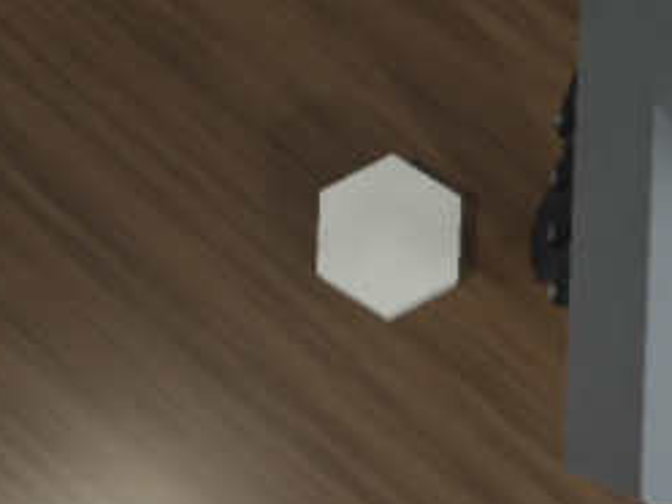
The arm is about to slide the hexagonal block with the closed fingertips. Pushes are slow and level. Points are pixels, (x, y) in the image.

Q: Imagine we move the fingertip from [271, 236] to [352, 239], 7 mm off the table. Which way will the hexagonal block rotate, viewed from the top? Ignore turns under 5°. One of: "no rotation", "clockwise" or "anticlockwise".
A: no rotation

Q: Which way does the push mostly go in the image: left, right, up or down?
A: right
